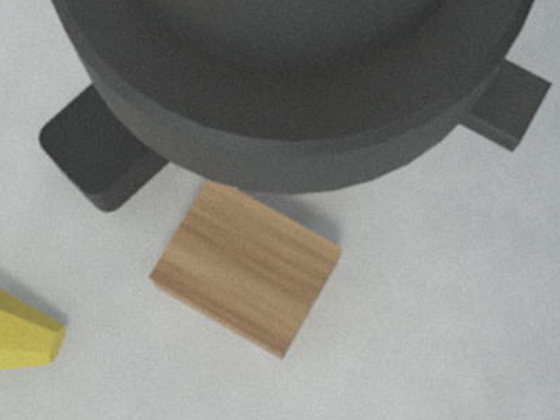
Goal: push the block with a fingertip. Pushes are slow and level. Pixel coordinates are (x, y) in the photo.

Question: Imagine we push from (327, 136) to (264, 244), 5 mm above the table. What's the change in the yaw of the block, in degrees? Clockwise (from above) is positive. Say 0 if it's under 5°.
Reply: 0
